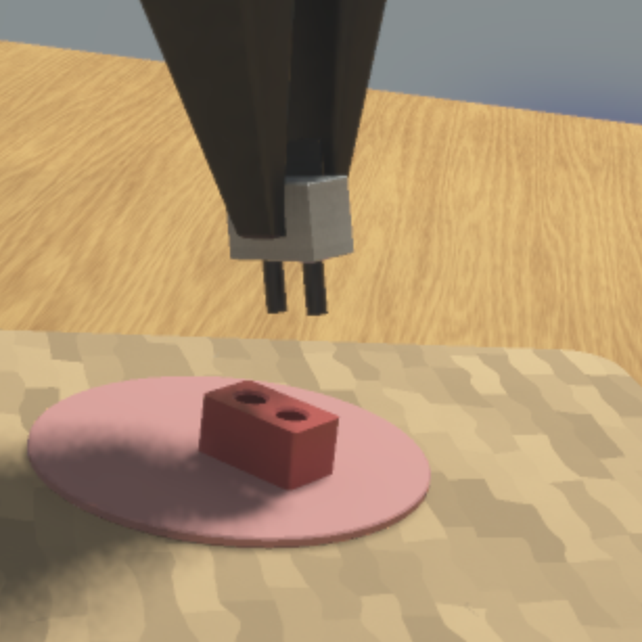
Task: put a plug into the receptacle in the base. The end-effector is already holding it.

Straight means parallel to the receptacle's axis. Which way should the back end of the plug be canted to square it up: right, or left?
It should be canted right.
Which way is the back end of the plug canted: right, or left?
It's canted left.
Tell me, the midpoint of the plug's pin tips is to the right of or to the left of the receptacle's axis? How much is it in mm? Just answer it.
3 mm right
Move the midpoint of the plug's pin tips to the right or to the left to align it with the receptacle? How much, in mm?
3 mm left
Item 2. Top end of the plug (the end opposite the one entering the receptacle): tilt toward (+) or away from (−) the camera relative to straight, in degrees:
-9°
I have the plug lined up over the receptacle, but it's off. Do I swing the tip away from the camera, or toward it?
Away from the camera.
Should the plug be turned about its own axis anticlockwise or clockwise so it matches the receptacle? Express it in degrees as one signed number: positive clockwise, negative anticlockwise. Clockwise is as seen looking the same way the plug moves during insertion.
-2
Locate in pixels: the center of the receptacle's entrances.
(271, 405)
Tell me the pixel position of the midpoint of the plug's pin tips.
(296, 312)
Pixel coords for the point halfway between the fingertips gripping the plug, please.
(289, 232)
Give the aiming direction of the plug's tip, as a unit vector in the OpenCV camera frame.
[0.09, 0.99, 0.06]
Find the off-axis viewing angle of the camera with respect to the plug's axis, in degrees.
81
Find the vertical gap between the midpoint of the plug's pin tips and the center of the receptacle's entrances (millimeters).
23
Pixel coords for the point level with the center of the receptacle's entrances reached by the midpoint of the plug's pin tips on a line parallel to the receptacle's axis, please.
(285, 411)
